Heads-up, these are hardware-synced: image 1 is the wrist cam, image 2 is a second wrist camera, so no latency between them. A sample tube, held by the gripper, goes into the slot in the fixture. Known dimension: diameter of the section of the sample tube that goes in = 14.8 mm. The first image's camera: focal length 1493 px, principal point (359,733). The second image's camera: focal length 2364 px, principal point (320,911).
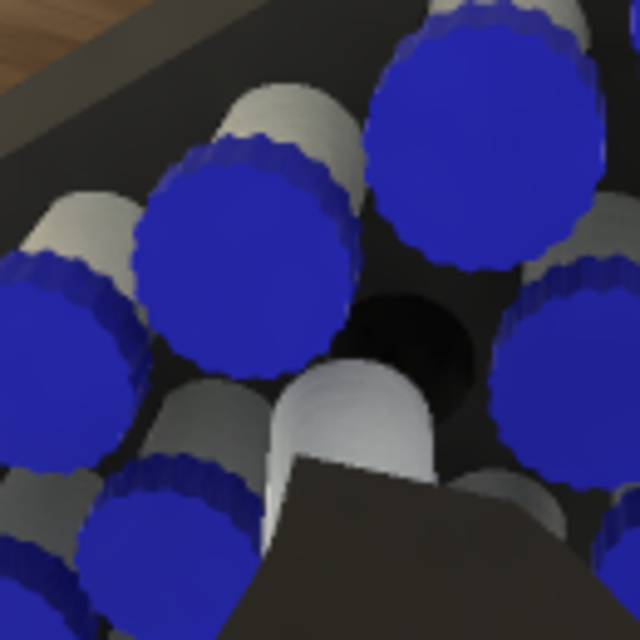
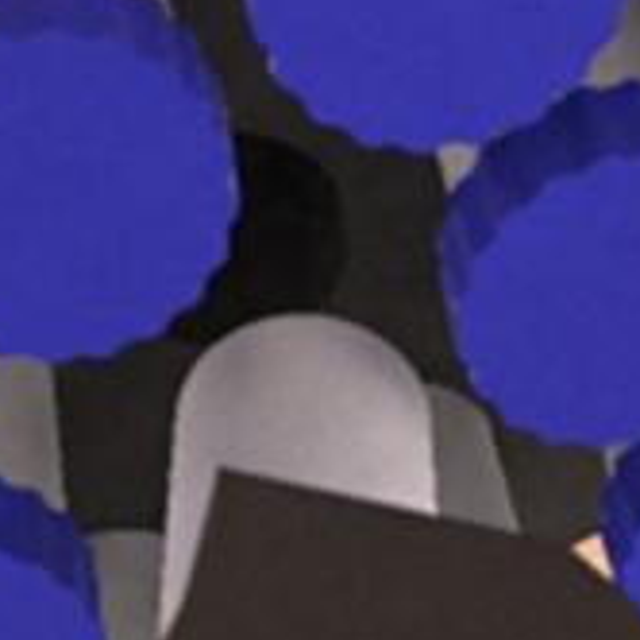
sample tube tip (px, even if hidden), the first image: (351,424)
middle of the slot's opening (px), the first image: (400,364)
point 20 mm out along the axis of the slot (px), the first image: (375,463)
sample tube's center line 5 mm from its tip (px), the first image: (351,455)
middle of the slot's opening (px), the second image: (228,244)
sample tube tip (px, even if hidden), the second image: (303,418)
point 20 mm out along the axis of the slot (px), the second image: (263,444)
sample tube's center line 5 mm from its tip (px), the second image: (302,467)
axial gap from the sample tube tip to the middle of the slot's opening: 16 mm
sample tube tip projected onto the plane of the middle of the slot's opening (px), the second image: (272,262)
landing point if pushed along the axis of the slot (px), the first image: (373,348)
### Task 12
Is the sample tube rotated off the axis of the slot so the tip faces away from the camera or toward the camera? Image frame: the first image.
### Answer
toward
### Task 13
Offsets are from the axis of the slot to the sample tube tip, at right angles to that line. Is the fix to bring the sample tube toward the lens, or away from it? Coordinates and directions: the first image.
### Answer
Away from the lens, 1 mm.
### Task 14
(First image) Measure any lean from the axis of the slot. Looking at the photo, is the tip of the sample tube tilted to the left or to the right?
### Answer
To the left.
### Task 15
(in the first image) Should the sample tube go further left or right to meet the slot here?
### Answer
right
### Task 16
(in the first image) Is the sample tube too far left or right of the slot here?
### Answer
left
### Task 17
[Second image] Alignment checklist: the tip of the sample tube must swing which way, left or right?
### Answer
left
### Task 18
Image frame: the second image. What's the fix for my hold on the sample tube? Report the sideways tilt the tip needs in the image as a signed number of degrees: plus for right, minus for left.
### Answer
-7°
